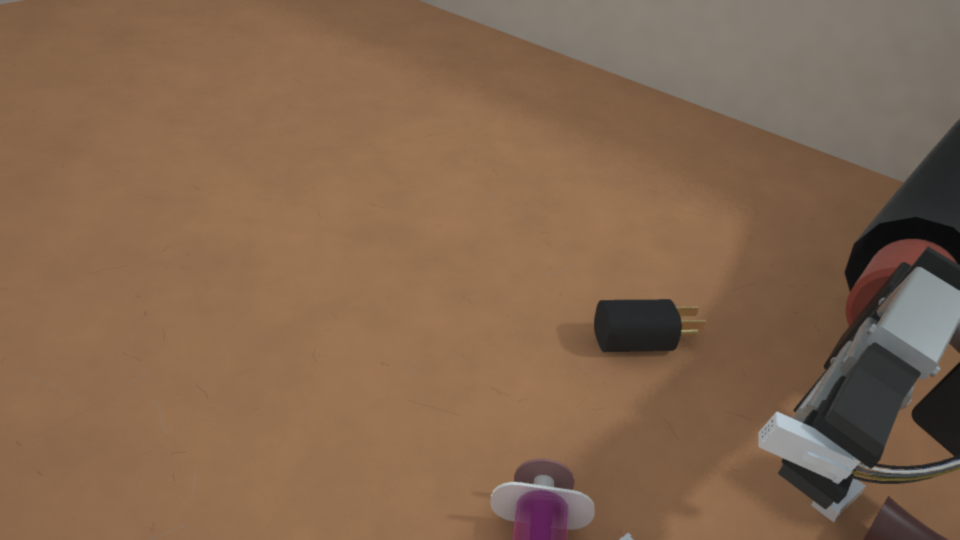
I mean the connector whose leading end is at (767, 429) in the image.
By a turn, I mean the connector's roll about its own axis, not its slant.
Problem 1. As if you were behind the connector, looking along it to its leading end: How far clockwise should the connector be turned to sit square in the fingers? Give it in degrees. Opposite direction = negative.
+7.0
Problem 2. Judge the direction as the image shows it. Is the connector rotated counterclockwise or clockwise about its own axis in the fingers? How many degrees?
clockwise, 7.0 degrees
